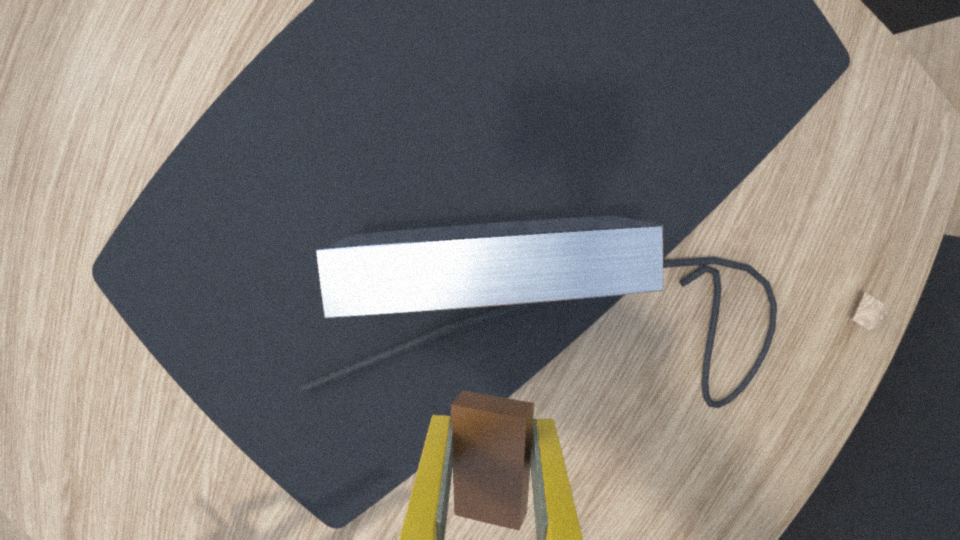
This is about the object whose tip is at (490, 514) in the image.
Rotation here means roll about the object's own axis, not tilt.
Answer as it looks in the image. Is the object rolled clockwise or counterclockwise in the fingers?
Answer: Clockwise
